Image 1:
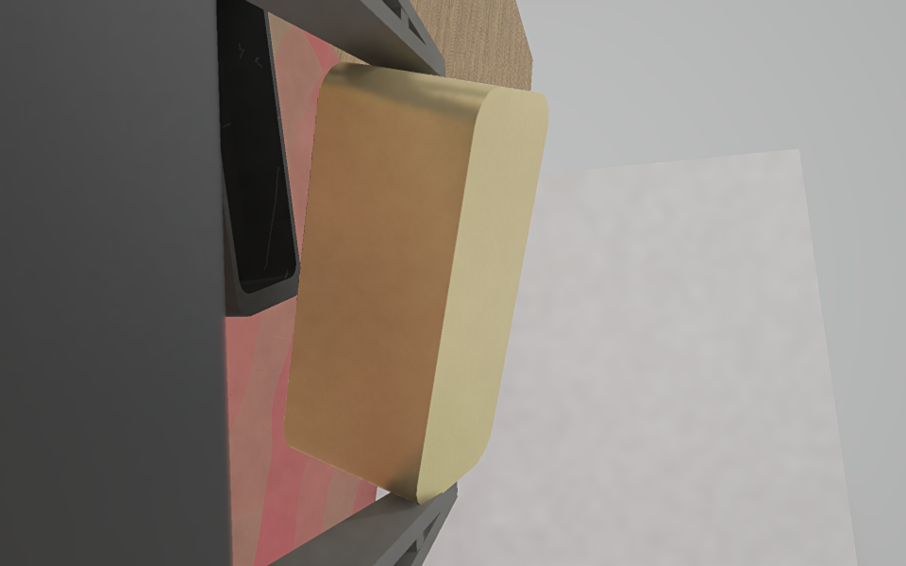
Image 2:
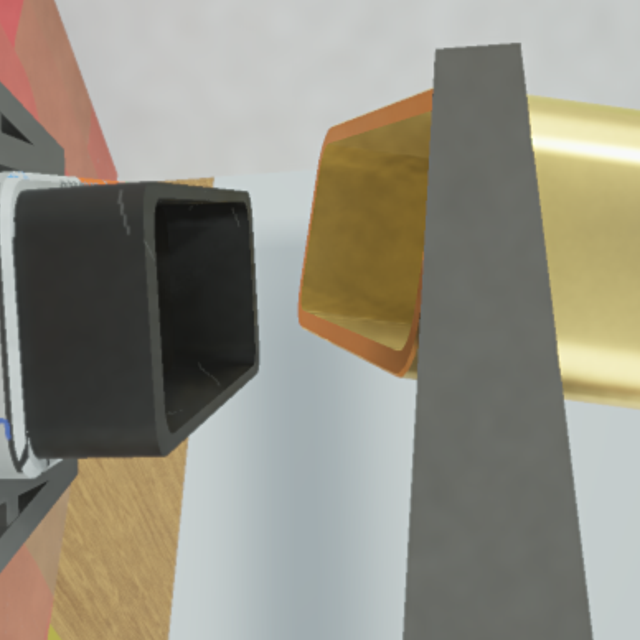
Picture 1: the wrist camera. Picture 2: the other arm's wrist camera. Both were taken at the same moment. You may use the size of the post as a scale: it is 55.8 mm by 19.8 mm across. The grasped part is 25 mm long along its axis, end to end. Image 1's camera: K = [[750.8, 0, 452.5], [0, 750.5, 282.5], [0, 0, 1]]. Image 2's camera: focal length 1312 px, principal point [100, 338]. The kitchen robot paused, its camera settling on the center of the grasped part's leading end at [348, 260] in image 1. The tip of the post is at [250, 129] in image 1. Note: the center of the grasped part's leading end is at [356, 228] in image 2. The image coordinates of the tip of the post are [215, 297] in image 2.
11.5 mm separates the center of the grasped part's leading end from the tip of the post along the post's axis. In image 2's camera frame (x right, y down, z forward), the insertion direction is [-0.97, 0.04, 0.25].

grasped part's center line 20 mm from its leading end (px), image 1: [457, 293]
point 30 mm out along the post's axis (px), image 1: [435, 109]
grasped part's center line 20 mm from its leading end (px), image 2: [547, 254]
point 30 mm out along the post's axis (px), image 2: [569, 280]
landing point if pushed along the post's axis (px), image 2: [246, 235]
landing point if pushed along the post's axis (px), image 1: [285, 263]

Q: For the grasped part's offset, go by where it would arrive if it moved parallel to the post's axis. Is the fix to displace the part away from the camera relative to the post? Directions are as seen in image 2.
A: No

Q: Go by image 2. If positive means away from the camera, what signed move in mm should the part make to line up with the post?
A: -21.7 mm

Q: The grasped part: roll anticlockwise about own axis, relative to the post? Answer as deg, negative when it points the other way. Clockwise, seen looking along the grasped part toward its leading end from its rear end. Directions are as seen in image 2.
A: -1

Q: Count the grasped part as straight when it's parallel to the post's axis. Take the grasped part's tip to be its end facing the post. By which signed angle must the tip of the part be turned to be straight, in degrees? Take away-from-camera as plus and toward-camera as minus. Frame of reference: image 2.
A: +15°

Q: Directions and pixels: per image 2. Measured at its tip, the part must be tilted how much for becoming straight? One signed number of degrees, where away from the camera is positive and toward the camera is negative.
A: +15°

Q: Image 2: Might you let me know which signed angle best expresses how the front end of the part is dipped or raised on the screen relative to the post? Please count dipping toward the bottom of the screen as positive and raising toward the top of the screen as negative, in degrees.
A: -11°

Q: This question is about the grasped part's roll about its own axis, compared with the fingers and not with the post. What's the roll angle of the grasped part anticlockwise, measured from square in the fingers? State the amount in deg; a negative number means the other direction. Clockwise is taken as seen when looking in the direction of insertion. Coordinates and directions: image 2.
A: +9

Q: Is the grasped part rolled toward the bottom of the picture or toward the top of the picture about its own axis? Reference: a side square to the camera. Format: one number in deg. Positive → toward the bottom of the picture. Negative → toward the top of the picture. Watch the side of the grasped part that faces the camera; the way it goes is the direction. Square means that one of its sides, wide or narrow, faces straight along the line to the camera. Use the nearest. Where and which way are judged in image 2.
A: -1
